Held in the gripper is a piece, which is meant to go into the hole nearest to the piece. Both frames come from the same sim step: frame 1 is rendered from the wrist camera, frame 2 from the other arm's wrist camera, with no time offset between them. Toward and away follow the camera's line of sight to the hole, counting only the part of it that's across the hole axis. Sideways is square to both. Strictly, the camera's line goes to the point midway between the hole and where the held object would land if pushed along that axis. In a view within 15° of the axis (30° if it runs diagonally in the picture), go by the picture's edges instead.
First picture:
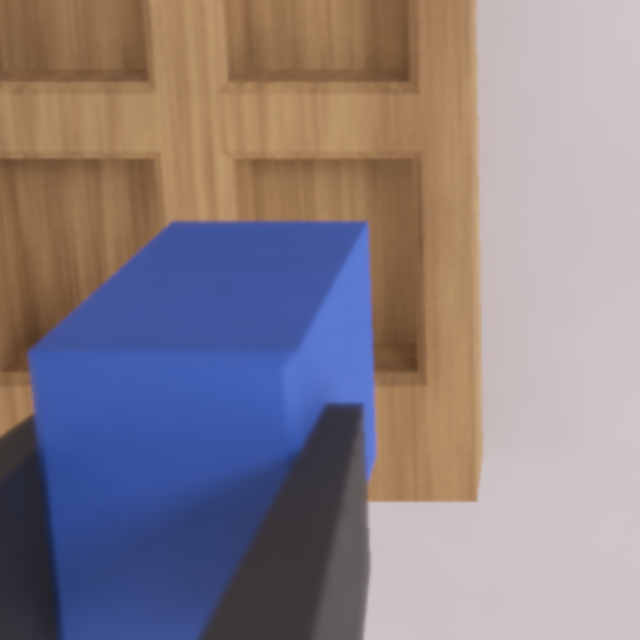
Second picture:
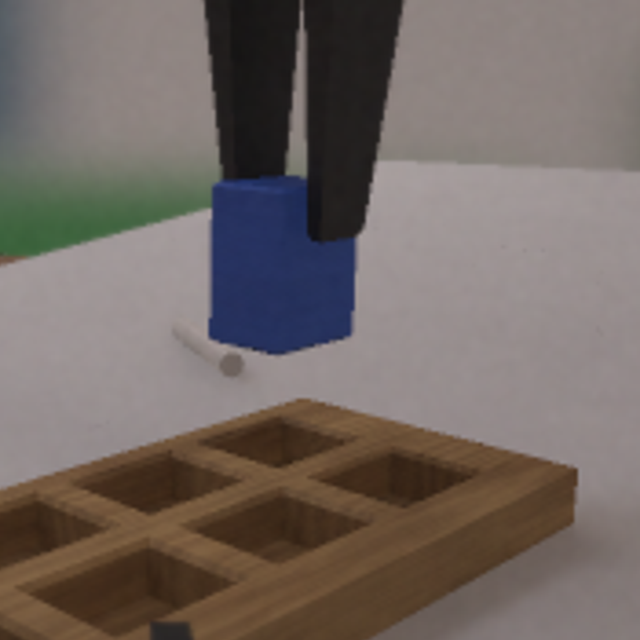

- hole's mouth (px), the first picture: [325, 271]
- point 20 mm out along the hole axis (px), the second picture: [283, 339]
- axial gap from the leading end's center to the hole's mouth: 0.020 m
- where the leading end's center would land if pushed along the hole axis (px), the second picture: [277, 441]
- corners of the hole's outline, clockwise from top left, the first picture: [229, 161], [410, 161], [416, 376], [243, 376]
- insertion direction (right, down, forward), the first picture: [0.00, -0.22, 0.98]
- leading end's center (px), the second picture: [281, 339]
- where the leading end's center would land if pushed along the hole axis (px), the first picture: [322, 263]
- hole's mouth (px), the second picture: [279, 440]
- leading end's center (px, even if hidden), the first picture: [278, 337]
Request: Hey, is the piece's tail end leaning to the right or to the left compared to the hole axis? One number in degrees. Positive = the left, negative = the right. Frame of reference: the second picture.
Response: 0
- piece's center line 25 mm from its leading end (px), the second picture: [285, 207]
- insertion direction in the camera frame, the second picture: [-0.01, 0.97, 0.24]
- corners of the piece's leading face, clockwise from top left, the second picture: [214, 341], [284, 325], [346, 338], [277, 356]
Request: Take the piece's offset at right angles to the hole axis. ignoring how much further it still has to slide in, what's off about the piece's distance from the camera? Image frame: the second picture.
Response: it's too close
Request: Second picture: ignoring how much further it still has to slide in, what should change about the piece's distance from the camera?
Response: make it farther
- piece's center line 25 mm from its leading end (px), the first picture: [193, 480]
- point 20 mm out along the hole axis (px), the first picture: [282, 345]
